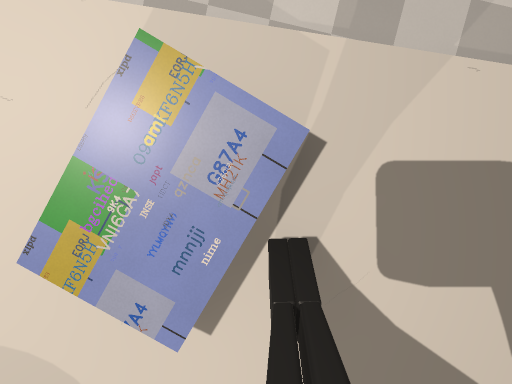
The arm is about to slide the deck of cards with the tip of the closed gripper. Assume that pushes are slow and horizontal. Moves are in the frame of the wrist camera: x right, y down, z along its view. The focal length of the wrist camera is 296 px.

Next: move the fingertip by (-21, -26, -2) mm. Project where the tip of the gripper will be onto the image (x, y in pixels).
(232, 189)

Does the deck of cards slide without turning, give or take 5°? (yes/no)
no

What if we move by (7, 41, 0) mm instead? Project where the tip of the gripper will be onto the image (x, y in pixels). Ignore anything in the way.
(304, 363)

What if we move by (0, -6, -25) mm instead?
(295, 256)

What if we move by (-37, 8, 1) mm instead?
(193, 276)
